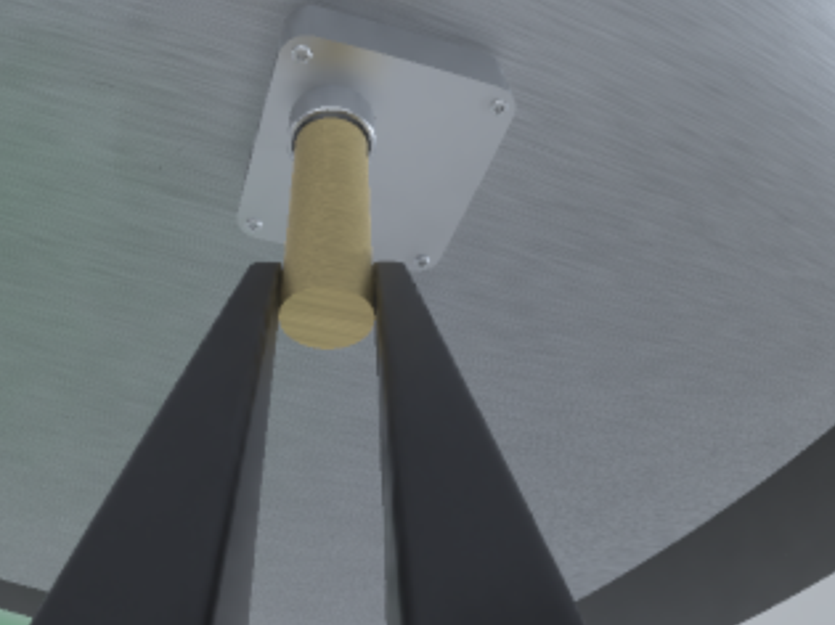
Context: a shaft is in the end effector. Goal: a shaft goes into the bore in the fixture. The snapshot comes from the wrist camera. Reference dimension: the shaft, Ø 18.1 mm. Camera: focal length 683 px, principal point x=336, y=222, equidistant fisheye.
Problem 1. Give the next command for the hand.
It's lined up and straight, so push it straight in.
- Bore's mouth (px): x=331, y=145
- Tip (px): x=331, y=148
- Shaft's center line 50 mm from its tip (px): x=327, y=294
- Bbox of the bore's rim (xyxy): [291, 112, 370, 177]
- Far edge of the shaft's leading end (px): x=330, y=177
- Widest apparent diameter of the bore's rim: 79 px
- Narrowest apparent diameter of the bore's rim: 65 px
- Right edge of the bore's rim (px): x=370, y=147
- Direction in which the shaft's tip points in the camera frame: [0.01, -0.65, 0.76]
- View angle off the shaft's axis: 34.5 degrees
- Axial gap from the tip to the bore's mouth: 1.9 mm
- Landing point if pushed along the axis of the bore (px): x=331, y=144
